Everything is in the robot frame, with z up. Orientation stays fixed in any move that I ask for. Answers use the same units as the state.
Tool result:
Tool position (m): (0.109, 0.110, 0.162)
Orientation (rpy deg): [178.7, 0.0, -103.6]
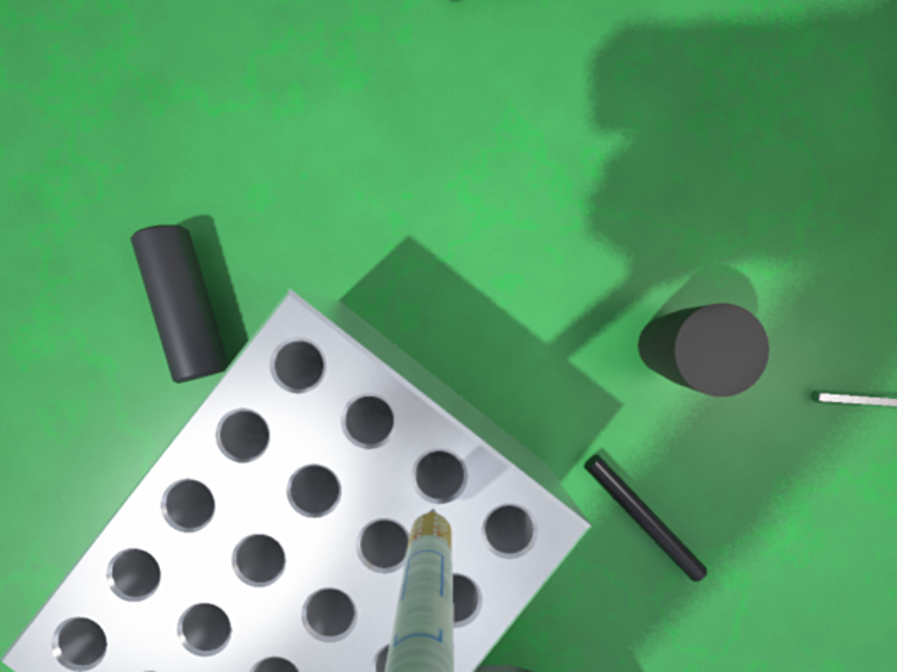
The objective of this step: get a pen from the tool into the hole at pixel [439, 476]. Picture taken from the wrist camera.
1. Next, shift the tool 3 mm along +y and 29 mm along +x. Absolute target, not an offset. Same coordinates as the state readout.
(0.138, 0.113, 0.162)
